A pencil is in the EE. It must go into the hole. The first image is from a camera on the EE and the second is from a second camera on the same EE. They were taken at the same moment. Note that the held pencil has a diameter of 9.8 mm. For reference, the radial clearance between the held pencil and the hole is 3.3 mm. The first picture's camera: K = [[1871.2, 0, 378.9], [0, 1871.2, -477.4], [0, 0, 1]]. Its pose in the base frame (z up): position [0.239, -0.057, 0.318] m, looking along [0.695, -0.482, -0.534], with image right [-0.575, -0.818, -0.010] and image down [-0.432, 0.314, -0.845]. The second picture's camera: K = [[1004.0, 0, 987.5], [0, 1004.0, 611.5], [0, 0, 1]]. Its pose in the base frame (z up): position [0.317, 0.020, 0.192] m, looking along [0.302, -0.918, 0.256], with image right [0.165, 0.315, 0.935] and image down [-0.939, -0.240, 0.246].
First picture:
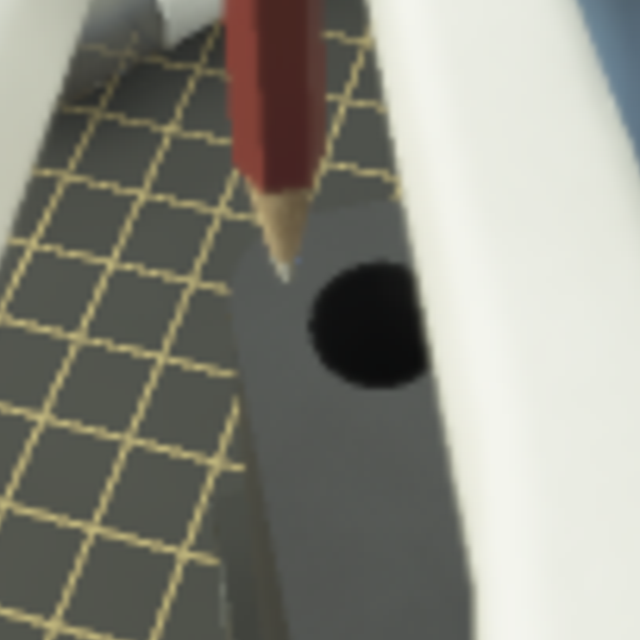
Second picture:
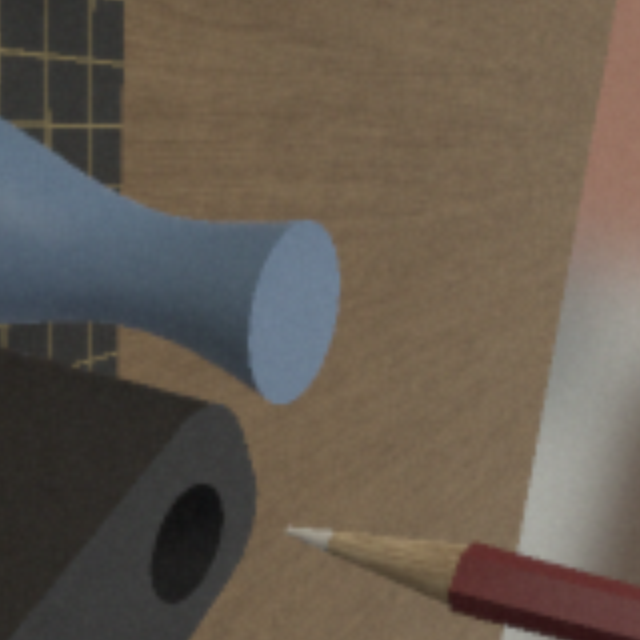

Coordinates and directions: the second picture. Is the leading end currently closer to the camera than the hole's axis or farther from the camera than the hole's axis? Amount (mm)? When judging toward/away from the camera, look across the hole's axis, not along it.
closer, 9.9 mm

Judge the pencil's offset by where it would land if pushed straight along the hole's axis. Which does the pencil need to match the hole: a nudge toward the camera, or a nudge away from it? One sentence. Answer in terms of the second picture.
It needs a nudge away from the camera.

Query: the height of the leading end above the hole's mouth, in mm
14.0 mm

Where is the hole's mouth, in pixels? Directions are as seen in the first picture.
(379, 323)

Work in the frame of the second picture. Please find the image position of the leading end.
(288, 530)

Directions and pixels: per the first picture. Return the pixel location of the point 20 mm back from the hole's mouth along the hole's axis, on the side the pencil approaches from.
(378, 210)

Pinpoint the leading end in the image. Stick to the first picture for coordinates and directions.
(286, 279)

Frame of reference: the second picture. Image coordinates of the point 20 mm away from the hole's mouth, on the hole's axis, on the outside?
(355, 582)

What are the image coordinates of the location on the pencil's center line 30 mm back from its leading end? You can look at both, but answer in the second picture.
(536, 596)

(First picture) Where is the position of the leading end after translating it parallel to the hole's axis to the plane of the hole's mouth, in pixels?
(290, 357)

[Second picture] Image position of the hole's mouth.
(189, 543)

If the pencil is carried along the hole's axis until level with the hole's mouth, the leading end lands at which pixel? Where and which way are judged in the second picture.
(160, 499)

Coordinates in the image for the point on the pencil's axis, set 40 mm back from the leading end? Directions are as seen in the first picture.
(274, 29)

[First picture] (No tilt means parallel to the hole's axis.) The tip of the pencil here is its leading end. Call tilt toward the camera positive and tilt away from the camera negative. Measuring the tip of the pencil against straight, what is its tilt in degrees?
-2°

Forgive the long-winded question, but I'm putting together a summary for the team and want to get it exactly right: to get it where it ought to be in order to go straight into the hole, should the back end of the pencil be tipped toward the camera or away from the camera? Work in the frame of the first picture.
Away
